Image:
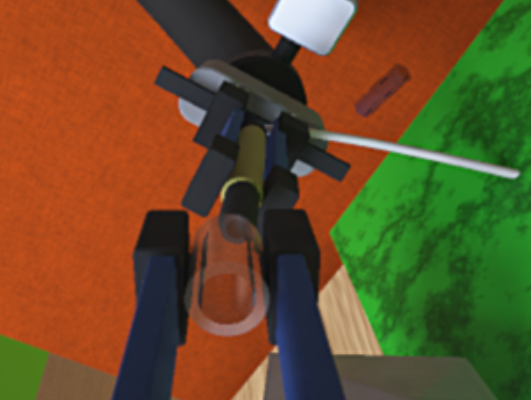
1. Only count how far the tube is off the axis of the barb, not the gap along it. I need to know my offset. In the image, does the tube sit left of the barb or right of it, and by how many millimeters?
Left of it, 2 mm
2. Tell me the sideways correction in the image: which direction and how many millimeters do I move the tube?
Right, 2 mm
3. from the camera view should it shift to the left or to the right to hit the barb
to the right
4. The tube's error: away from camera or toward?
Toward the camera.
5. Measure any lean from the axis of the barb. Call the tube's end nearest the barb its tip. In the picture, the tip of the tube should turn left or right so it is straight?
right
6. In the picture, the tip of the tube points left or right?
left
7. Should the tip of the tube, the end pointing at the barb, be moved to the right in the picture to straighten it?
Yes
